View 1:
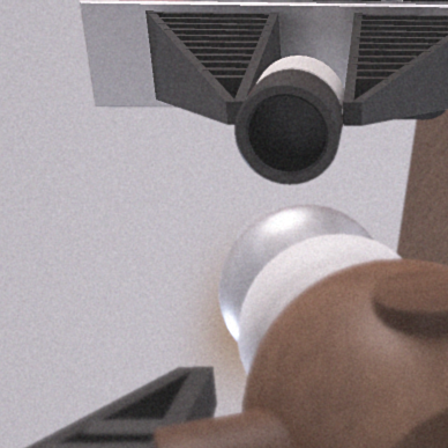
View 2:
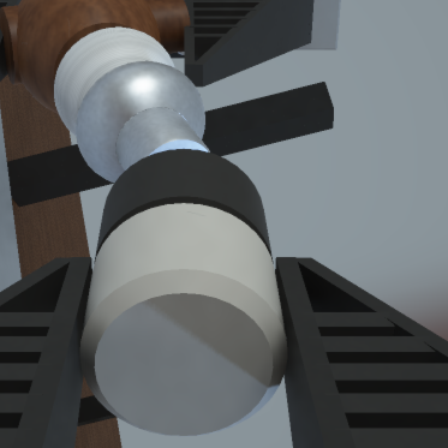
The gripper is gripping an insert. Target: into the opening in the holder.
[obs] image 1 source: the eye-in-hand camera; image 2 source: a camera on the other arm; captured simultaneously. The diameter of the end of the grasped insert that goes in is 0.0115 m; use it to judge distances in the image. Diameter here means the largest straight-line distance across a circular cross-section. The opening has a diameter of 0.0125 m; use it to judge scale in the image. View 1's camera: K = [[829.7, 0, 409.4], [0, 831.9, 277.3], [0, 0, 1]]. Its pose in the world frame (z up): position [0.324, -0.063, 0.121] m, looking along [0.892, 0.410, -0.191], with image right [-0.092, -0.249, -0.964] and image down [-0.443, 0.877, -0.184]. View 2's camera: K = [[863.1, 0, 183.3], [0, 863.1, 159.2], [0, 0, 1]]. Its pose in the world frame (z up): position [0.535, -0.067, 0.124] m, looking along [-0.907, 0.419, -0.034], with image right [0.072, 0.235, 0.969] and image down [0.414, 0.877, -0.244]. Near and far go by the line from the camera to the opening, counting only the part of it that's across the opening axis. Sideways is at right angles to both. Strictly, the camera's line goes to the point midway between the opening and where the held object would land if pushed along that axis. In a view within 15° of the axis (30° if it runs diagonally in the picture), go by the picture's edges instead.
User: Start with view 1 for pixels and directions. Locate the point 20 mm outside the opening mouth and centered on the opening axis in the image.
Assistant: (270, 174)
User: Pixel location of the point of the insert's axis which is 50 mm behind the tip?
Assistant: (409, 427)
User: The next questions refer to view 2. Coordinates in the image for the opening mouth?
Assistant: (183, 220)
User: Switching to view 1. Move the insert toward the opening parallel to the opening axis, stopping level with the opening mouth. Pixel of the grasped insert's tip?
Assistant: (295, 183)
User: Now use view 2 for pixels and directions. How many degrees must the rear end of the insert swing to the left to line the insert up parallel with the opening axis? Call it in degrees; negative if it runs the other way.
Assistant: -20
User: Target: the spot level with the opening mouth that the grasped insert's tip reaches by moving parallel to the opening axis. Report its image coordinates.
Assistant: (173, 285)
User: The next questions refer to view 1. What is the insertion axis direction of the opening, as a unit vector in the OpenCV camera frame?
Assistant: [-0.02, -0.43, 0.90]
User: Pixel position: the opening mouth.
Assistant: (287, 135)
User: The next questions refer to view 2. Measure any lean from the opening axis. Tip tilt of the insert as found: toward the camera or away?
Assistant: As found, the tip is tilted 5° away from the camera.
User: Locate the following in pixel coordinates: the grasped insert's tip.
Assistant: (175, 175)
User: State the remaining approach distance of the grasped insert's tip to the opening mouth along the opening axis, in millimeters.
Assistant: 27.0 mm
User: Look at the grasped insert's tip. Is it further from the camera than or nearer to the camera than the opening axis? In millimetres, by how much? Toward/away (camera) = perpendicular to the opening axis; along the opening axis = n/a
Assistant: Further, 8.2 mm
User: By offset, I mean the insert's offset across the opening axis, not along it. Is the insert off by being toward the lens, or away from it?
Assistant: Away from the lens, 8.2 mm.
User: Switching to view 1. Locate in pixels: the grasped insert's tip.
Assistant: (275, 248)
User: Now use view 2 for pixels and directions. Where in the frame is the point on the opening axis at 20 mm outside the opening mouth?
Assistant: (183, 142)
